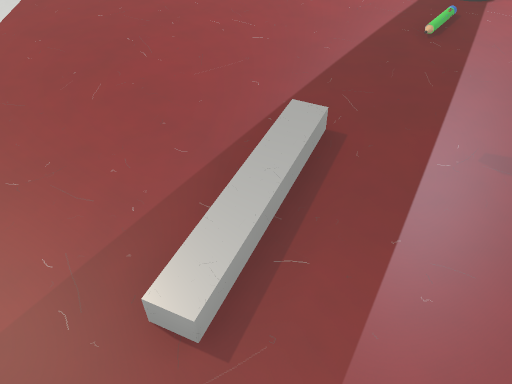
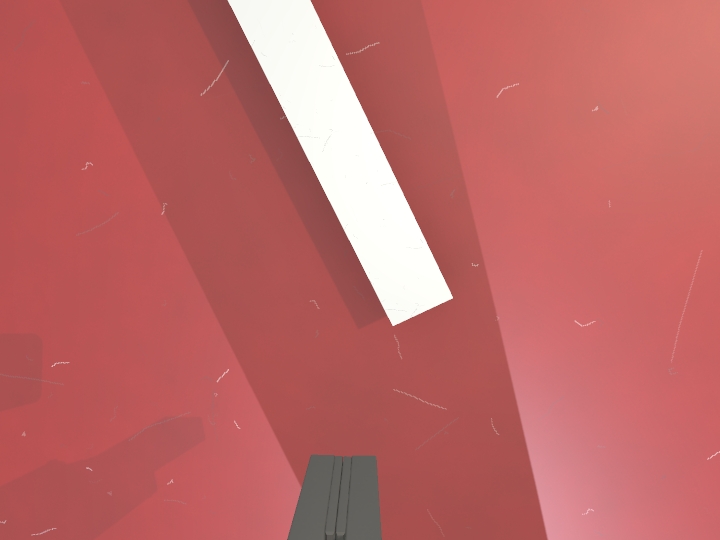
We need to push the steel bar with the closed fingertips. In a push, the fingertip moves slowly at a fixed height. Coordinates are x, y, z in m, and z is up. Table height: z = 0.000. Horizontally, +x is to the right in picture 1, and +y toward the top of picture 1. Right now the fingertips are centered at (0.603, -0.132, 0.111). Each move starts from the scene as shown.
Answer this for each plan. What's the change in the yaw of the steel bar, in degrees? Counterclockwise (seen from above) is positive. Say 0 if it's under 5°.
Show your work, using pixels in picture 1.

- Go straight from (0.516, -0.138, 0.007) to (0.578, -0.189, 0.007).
Center of mass: (256, 193)
Path: (251, 128) to (334, 168)
Looking along the push, its line passes 0.060 m left of the center of mass.
Pushing on the left turns it clockwise.
Answer: -31

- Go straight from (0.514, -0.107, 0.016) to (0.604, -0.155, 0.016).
Center of mass: (256, 193)
Path: (248, 98) to (364, 130)
Looking along the push, its line passes 0.096 m left of the center of mass.
Pushing on the left turns it clockwise.
Answer: -30

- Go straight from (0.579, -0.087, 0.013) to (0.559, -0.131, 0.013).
Center of mass: (256, 193)
Path: (322, 89) to (303, 116)
The line of the push goes through the center of mass.
That leaves almost no lever to turn it.
Answer: 0

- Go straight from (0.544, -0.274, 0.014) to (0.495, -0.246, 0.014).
Center of mass: (256, 193)
Path: (298, 254) to (215, 218)
Looking along the push, its line passes 0.036 m left of the center of mass.
Pushing on the left turns it clockwise.
Answer: -19

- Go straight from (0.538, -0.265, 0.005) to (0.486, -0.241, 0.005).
Center of mass: (256, 193)
Path: (285, 252) to (203, 223)
Looking along the push, its line passes 0.034 m left of the center of mass.
Pushing on the left turns it clockwise.
Answer: -25
